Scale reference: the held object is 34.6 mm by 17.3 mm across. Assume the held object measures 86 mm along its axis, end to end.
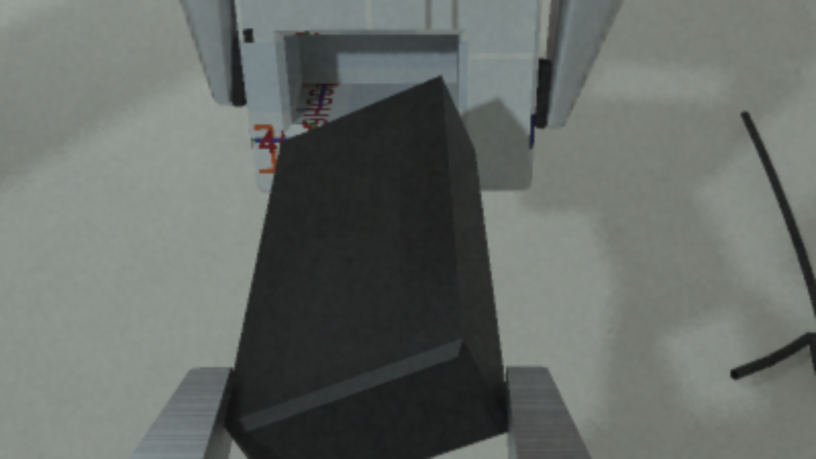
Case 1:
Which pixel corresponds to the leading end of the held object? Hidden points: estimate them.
(378, 142)
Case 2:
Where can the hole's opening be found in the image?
(373, 83)
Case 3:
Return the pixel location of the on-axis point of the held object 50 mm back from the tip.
(373, 282)
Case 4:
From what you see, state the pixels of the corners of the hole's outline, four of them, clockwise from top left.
(282, 38), (459, 37), (458, 126), (291, 127)
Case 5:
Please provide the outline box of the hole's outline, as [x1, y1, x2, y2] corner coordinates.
[282, 37, 459, 127]
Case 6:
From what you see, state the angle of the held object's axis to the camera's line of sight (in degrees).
26 deg
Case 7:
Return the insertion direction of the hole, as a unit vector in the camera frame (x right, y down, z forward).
[0.00, -0.58, 0.81]
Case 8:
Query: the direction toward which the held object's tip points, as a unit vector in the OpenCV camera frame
[-0.03, -0.59, 0.81]
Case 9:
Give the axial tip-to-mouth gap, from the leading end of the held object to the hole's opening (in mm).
29.6 mm
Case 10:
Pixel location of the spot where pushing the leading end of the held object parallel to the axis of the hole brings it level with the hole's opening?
(384, 83)
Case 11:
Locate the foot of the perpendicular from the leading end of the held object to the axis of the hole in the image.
(366, 143)
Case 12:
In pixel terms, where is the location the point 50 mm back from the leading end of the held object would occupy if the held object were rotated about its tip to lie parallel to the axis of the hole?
(365, 281)
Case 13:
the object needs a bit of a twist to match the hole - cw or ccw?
cw
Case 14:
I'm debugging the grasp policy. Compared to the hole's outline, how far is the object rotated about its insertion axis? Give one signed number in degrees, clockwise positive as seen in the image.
-23°
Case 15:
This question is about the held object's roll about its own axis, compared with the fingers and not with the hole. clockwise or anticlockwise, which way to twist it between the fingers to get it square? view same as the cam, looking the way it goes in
clockwise
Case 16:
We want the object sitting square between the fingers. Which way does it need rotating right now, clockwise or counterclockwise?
It needs rotating clockwise, by 23°.
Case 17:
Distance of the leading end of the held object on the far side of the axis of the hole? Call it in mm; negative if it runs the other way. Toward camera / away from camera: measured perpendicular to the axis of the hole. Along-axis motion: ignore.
-0.4
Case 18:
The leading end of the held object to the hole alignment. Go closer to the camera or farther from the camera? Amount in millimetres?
farther, 0.4 mm
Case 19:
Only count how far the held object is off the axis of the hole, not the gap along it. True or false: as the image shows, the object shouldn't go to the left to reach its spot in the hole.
False
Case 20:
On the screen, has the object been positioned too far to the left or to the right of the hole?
It has been positioned too far to the right.
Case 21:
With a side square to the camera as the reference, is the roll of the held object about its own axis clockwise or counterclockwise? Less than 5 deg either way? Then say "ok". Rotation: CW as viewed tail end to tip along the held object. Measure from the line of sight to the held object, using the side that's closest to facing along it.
counterclockwise
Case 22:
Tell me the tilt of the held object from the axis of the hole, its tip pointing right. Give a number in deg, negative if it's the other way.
-2
